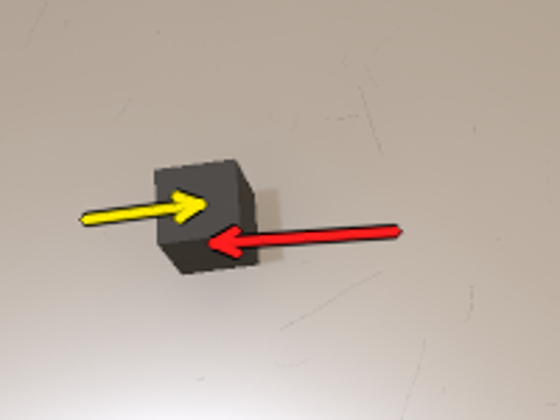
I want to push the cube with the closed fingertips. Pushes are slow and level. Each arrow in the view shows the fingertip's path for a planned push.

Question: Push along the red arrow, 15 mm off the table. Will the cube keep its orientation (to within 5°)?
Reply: No.
